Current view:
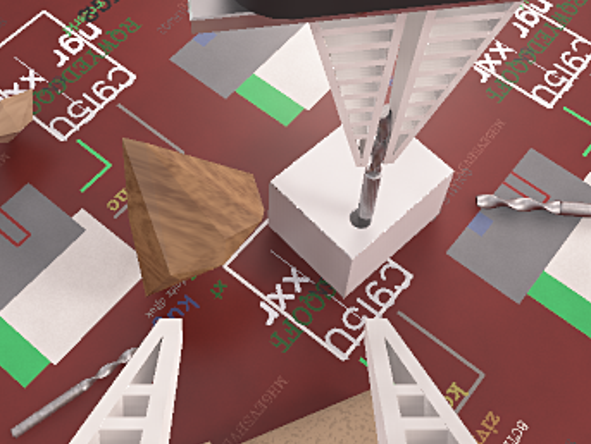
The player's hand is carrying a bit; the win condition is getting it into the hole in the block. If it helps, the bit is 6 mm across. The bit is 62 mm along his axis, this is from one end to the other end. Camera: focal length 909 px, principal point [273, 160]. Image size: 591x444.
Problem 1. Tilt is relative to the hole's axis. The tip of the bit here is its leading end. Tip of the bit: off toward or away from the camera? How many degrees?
Toward, 2°
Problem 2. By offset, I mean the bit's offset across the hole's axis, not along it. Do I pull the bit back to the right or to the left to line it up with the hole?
left
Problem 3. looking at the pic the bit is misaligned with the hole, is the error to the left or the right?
to the right
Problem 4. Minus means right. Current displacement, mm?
-1.3 mm
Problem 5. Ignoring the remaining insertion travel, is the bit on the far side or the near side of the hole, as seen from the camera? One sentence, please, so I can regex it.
It is on the far side.
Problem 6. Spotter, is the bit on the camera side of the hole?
No
